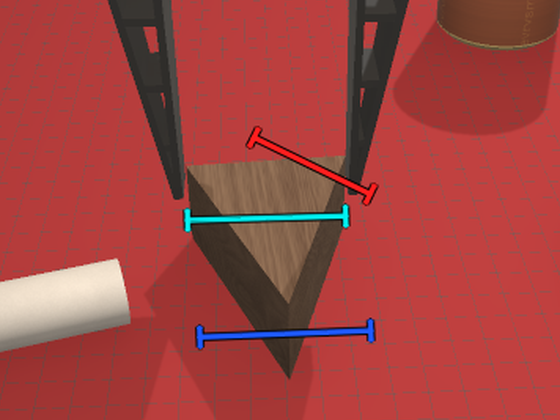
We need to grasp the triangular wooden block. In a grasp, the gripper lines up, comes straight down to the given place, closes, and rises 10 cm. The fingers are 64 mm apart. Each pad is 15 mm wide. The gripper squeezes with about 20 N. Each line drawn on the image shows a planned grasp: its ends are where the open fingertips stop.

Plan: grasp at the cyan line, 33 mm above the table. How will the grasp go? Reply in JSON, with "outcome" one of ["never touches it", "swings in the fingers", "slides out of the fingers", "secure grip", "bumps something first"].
{"outcome": "secure grip"}
